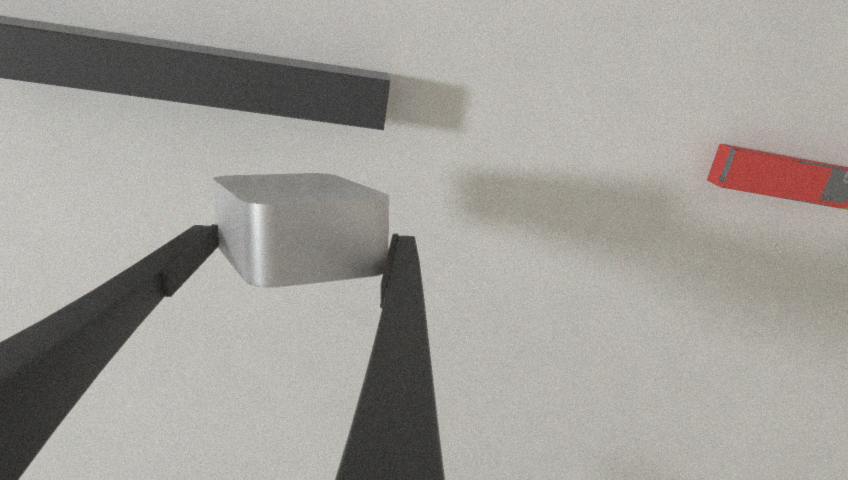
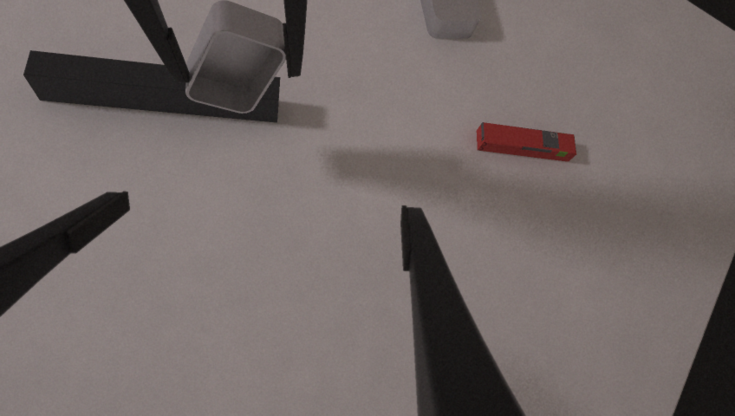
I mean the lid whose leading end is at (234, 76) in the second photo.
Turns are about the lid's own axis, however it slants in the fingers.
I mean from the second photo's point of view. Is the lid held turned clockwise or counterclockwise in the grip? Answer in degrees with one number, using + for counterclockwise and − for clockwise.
-29
